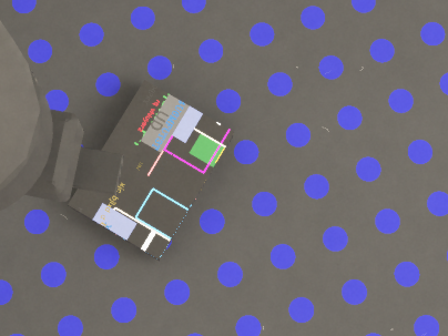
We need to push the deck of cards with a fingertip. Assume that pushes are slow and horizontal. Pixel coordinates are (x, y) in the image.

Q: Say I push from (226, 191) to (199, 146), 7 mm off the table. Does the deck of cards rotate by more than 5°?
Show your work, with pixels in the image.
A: In the image, it goes mostly up.
The center of mass is at (151, 170).
The push's line passes right of the center of mass.
Pushing up, right of the center of mass, turns it counterclockwise.
Answer: Yes
